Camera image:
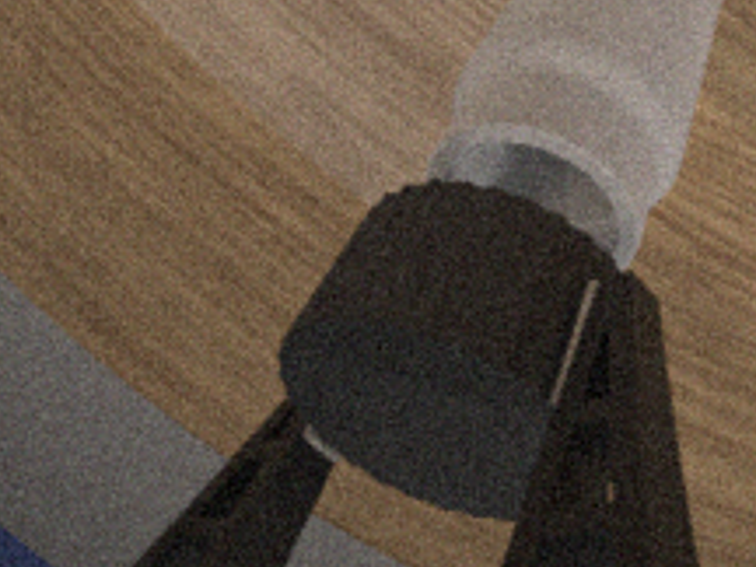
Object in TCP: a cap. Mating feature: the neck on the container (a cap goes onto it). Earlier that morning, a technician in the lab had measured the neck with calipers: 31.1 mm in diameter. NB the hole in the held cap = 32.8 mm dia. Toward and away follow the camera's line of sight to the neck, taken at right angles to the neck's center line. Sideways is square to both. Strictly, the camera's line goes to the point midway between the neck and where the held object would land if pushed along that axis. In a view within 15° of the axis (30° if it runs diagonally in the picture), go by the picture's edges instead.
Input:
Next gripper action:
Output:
It's lined up and straight, so guide it straight on.
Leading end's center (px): x=496, y=288
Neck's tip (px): x=529, y=213
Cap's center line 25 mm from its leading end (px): x=434, y=428
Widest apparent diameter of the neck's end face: 219 px
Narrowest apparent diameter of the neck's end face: 142 px
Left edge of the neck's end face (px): x=430, y=165
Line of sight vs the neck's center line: 44 degrees
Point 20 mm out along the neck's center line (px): x=487, y=306
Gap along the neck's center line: 16 mm
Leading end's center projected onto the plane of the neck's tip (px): x=529, y=213
